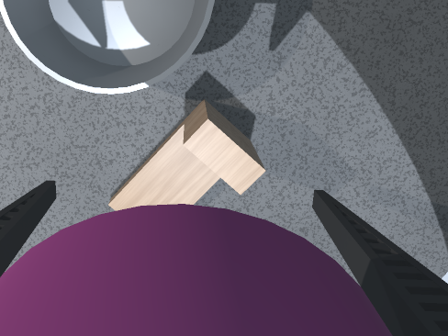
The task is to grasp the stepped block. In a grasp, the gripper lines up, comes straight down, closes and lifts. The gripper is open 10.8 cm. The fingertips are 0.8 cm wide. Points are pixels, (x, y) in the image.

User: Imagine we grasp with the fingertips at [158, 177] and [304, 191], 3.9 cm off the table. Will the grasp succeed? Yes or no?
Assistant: No
